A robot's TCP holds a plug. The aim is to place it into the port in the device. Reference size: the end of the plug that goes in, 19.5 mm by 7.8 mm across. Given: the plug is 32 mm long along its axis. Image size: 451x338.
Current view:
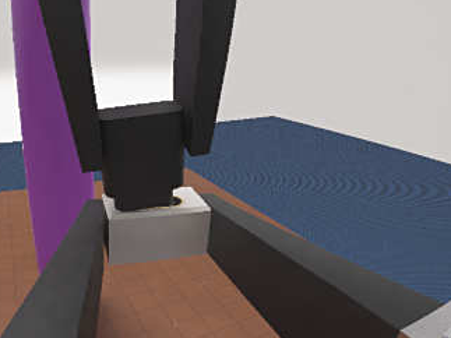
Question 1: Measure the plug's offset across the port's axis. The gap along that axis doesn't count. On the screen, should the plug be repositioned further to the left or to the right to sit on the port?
It should be repositioned further to the right.
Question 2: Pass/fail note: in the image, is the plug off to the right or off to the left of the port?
Off to the left
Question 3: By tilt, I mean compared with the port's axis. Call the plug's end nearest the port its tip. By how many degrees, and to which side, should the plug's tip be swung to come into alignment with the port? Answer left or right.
3.3 degrees, left
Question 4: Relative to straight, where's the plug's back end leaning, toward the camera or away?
It's leaning toward the camera.
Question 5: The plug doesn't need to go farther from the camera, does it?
Yes, it does.
